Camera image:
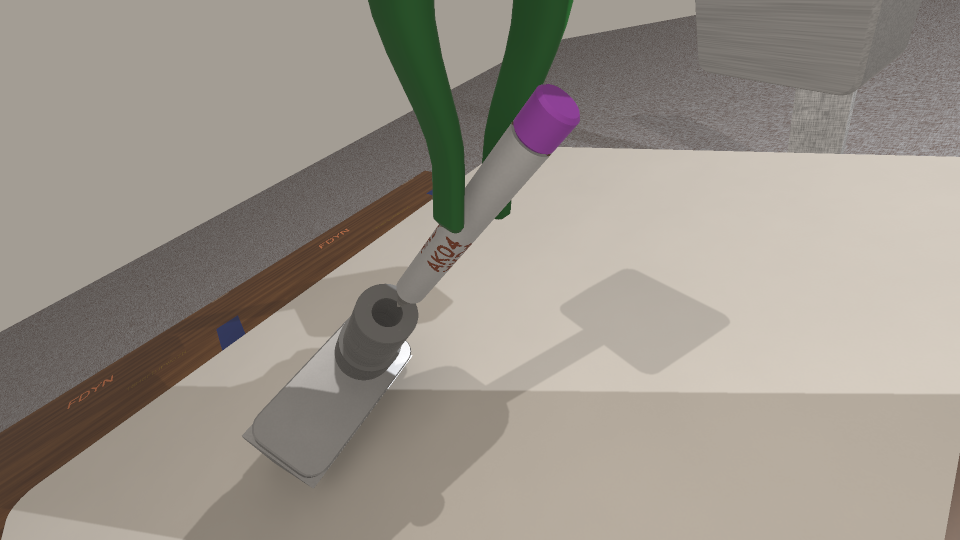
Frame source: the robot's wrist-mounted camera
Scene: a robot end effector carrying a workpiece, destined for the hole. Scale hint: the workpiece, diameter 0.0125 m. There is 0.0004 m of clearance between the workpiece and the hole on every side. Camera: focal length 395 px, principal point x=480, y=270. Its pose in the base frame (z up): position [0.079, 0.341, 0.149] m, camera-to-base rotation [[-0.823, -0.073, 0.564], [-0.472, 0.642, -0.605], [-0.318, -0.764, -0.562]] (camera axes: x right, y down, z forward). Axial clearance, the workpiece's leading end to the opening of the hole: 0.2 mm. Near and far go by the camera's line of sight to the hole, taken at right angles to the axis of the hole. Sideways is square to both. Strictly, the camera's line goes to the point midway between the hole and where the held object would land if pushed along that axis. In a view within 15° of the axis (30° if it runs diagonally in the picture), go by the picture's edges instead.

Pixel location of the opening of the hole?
x=387, y=312
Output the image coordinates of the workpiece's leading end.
x=398, y=305
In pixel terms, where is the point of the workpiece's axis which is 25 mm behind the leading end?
x=419, y=279
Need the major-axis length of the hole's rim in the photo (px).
32 px
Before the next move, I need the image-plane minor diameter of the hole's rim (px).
29 px
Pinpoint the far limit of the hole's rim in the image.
x=394, y=300
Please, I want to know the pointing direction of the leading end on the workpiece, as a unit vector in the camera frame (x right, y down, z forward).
[-0.48, 0.48, 0.74]
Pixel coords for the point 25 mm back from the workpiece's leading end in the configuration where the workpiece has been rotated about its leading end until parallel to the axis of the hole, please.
x=413, y=281
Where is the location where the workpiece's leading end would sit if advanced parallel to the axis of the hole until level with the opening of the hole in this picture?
x=398, y=305
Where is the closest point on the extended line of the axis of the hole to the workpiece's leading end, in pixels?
x=387, y=312
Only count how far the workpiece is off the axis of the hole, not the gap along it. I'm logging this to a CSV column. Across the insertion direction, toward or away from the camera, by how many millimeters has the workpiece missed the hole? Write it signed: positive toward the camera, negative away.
-5.1
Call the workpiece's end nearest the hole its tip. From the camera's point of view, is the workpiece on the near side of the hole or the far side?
The far side.
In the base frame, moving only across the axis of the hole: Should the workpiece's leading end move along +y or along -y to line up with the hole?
+y
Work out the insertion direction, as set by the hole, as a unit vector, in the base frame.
[0.74, 0.00, -0.67]
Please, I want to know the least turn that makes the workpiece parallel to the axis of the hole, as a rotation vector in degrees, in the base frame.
[-3, 3, -4]
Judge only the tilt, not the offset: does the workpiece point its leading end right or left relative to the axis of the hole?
Left
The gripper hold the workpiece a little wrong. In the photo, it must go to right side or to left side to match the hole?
Left side
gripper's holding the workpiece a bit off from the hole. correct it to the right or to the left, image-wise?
to the left
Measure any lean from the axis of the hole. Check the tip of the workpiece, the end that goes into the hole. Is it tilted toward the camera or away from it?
Toward the camera
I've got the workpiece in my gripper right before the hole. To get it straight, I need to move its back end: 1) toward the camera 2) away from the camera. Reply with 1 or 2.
1
